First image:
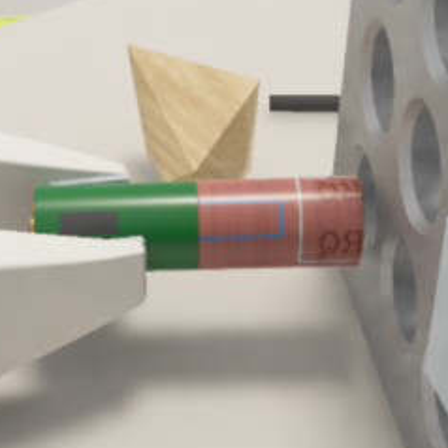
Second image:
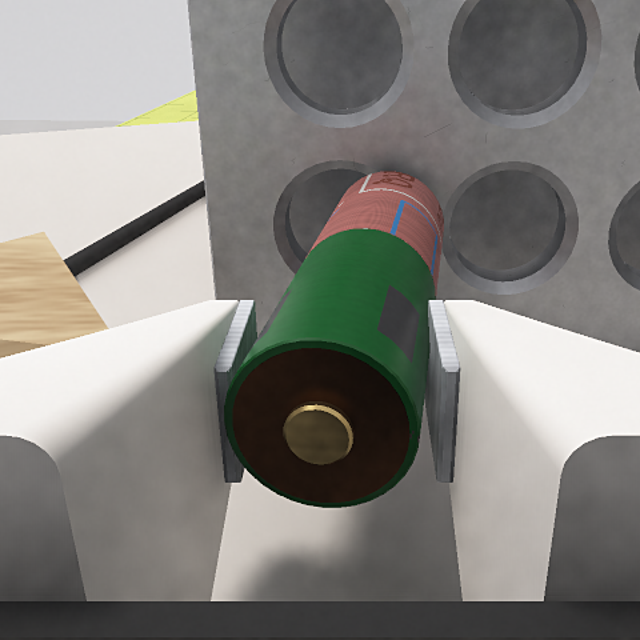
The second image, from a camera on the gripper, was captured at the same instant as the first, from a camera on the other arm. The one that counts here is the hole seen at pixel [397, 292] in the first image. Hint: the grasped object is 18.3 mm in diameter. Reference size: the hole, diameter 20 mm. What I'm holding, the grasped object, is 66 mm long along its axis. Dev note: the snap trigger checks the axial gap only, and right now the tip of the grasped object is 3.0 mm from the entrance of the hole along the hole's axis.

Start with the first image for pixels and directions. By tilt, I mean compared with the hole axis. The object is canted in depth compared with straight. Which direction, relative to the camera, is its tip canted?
Toward the camera

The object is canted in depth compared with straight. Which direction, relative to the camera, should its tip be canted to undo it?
Away from the camera

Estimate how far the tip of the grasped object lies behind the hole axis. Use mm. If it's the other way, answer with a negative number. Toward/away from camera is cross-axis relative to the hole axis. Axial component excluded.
+14.5

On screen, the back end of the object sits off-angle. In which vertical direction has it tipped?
Up

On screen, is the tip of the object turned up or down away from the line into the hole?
down
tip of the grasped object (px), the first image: (356, 220)
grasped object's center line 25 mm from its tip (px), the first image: (232, 224)
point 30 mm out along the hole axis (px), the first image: (240, 305)
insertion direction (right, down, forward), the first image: [1.00, -0.08, 0.00]
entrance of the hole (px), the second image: (508, 230)
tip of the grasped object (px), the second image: (389, 225)
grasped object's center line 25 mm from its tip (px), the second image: (371, 276)
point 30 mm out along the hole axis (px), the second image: (539, 294)
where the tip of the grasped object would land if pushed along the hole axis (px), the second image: (389, 220)
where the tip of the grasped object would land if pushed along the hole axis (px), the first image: (371, 219)
